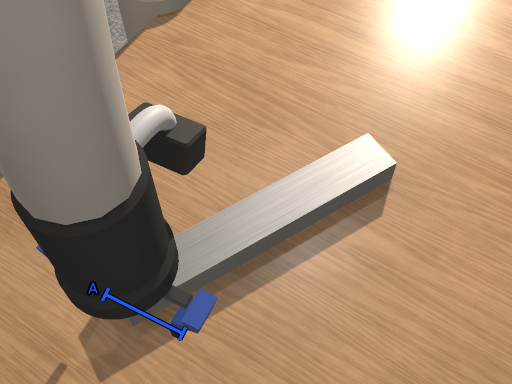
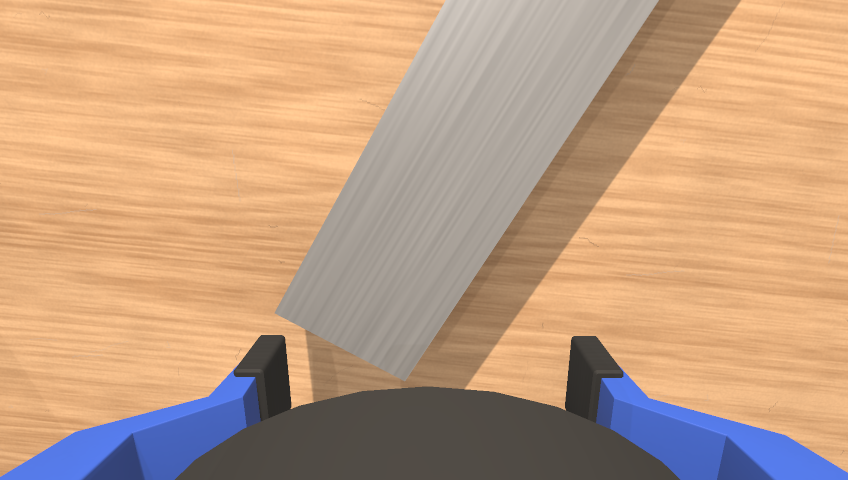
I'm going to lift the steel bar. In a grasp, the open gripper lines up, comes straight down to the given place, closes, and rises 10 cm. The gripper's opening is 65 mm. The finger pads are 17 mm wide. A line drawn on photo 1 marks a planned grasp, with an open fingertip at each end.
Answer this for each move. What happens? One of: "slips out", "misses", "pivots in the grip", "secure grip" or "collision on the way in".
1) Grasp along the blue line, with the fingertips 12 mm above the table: collision on the way in
